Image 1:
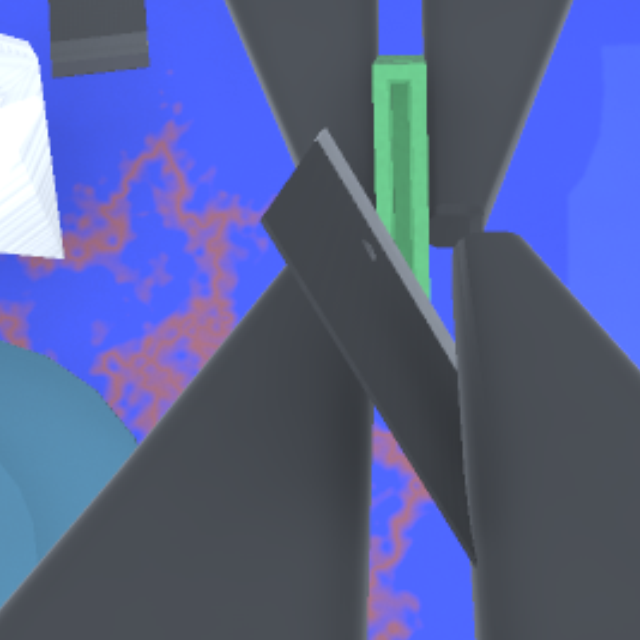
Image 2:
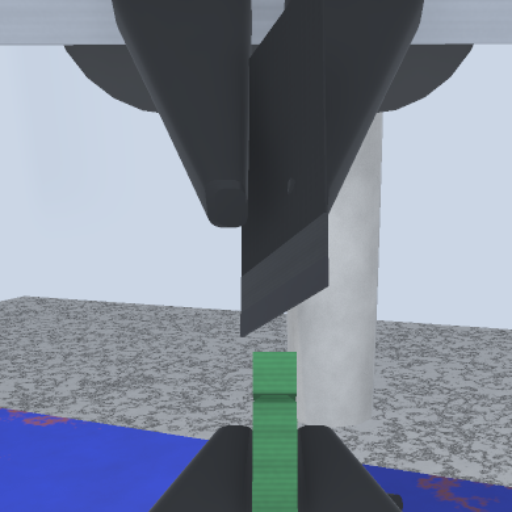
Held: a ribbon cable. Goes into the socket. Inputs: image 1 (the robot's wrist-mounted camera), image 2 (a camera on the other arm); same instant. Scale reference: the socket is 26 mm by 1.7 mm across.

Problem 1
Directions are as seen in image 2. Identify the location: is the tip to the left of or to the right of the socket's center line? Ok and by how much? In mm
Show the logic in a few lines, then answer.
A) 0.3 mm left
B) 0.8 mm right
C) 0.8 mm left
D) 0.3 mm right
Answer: Tip at (279, 314), socket at (274, 381)
Gap along the axis ≈ 10.2 mm
Pushed straight in, it lands at (280, 383)
Its miss has a component of 5.4 px to the right
Scale that way ≈ 7.08 px/mm
Offset = 5.4 / 7.08 = 0.8 mm
=> B
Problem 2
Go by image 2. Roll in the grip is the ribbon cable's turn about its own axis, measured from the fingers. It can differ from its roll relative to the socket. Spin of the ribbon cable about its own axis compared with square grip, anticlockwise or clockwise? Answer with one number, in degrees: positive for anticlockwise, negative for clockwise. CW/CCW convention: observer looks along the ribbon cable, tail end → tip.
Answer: 29
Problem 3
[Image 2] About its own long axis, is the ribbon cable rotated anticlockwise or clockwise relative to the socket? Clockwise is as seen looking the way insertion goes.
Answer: anticlockwise
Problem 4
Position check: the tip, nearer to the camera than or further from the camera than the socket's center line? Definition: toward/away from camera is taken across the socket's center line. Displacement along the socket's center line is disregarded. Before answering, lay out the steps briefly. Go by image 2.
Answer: Tip at (279, 314), socket at (274, 381)
Gap along the axis ≈ 10.2 mm
Pushed straight in, it lands at (280, 383)
Its miss has a component of 2.0 px further from the camera
Scale that way ≈ 1.68 px/mm
Offset = 2.0 / 1.68 = 1.2 mm
=> further
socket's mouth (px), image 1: (402, 214)
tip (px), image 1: (393, 245)
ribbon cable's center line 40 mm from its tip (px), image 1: (385, 374)
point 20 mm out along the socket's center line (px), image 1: (401, 254)
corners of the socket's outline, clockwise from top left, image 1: (390, 82), (408, 82), (413, 340), (396, 340)
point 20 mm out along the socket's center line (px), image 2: (274, 246)
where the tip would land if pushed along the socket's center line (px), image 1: (394, 226)
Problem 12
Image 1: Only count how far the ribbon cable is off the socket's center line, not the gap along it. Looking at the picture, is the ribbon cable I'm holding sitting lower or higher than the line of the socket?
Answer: lower
